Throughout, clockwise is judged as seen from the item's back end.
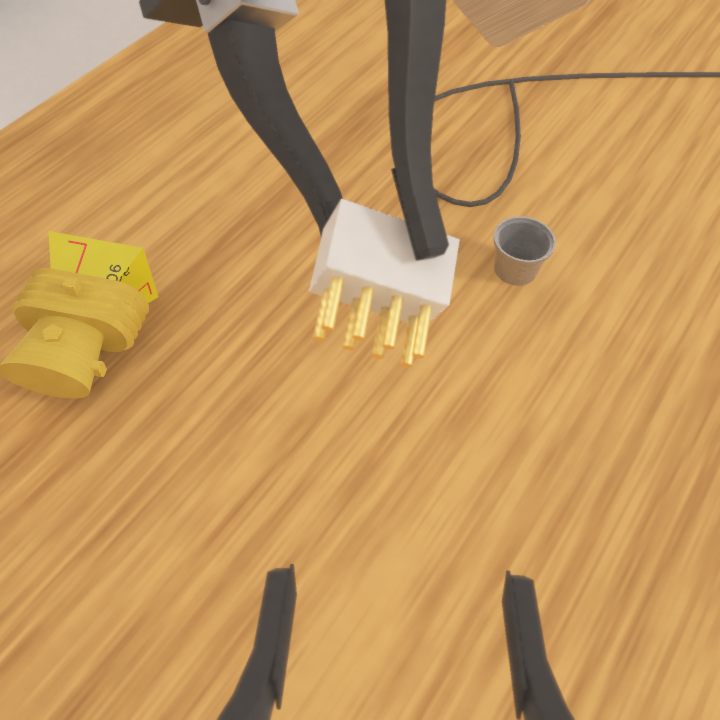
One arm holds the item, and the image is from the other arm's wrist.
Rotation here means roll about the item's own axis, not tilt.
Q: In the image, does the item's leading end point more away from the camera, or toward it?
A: toward
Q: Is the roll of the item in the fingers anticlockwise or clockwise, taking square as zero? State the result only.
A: clockwise
